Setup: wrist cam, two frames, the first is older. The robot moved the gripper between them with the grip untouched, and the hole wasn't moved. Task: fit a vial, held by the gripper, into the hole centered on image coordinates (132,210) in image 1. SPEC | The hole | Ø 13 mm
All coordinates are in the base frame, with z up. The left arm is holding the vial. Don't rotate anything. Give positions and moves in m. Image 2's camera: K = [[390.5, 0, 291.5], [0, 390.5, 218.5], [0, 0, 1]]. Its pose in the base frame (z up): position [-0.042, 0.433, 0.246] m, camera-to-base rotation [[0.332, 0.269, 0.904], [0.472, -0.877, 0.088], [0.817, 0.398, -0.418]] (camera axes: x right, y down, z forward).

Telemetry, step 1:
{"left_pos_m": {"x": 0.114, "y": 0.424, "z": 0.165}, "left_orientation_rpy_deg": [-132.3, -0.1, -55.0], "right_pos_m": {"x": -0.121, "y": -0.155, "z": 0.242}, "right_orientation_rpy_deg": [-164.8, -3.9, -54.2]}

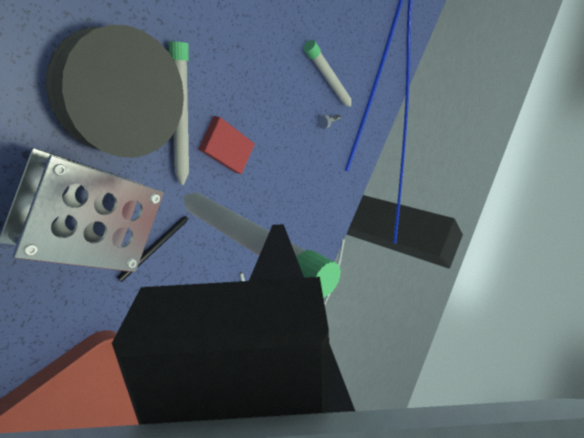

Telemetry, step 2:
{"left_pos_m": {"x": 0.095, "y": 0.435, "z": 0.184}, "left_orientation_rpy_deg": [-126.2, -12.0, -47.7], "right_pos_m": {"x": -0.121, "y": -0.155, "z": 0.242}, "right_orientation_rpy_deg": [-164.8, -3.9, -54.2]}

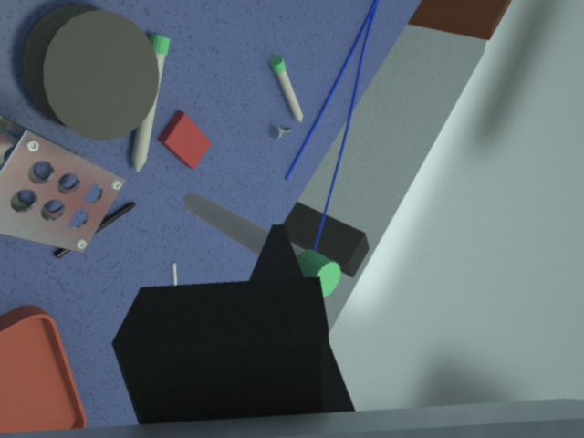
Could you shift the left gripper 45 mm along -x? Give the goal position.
{"x": 0.050, "y": 0.435, "z": 0.184}
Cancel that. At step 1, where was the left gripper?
{"x": 0.114, "y": 0.424, "z": 0.165}
